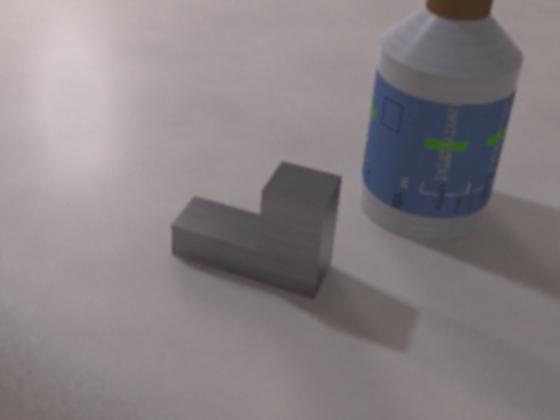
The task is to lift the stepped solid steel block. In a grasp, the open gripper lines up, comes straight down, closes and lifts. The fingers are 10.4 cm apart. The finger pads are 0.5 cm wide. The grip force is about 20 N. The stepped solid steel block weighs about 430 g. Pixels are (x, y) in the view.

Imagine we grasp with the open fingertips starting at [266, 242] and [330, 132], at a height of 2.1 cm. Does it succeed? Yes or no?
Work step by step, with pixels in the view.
Way in: a finger hits the stepped solid steel block at [264, 187].
Answer: No
